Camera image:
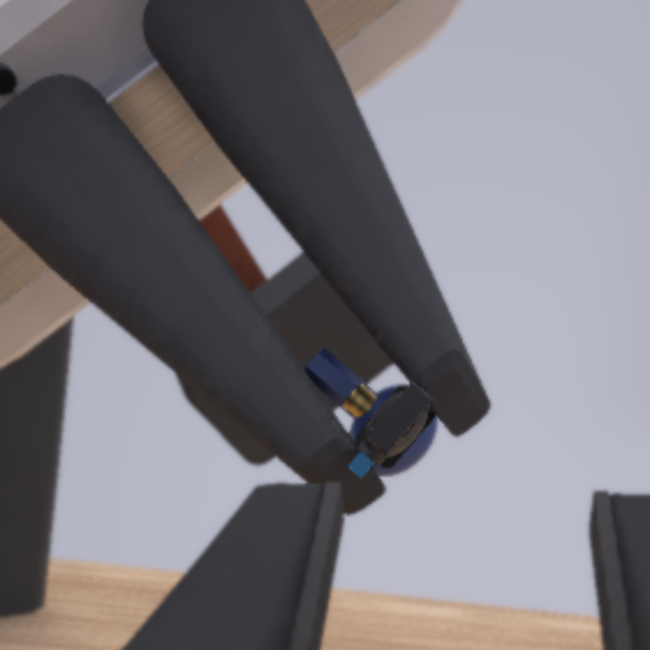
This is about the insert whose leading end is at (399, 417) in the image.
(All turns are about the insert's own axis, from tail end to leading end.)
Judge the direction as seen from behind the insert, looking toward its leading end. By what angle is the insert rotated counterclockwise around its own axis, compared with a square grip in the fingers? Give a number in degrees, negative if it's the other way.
-11.9
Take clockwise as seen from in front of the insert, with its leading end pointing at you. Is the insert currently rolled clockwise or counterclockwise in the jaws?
counterclockwise
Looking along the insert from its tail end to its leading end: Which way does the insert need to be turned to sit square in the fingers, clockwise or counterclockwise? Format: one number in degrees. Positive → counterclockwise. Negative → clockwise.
11.9
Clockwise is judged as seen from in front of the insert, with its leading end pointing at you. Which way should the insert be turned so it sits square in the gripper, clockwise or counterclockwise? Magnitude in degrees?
clockwise, 11.9°
